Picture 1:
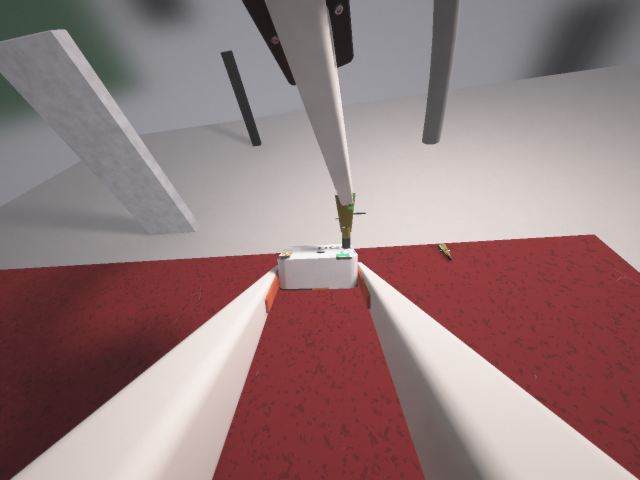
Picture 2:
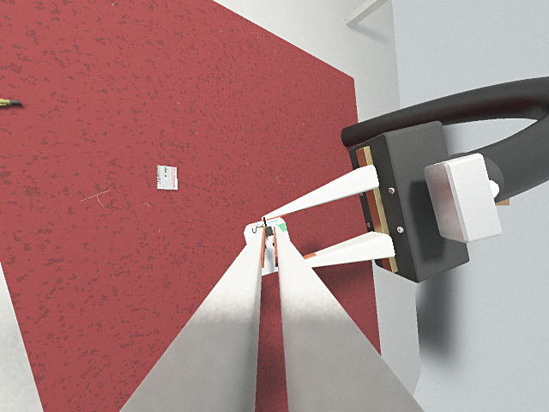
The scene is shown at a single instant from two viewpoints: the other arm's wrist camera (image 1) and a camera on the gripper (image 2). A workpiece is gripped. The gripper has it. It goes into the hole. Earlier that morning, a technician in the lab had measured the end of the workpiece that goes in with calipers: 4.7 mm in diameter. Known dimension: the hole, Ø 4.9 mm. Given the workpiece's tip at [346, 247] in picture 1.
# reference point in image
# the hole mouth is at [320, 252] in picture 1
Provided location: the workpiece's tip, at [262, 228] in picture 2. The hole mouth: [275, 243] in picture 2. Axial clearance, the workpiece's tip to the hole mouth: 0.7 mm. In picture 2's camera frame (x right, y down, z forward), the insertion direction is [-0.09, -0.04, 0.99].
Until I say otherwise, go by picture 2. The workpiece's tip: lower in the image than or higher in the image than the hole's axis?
Higher
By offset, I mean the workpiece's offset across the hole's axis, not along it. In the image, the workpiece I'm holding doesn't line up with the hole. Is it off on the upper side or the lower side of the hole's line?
upper
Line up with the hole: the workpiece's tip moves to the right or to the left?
Right
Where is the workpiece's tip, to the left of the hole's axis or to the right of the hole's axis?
Left
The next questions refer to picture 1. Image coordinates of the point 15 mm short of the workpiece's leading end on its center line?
[345, 221]
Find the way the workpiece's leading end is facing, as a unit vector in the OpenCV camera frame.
[0.06, 0.96, 0.29]
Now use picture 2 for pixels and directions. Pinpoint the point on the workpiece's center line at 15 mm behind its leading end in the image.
[266, 231]
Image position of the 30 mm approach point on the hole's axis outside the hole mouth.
[280, 255]
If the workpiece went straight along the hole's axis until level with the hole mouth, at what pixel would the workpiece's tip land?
[262, 228]
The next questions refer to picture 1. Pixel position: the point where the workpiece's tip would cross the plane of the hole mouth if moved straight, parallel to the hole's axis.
[346, 248]
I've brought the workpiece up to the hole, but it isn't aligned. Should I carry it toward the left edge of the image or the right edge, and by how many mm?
The left edge, 14.0 mm
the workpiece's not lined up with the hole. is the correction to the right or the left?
to the left
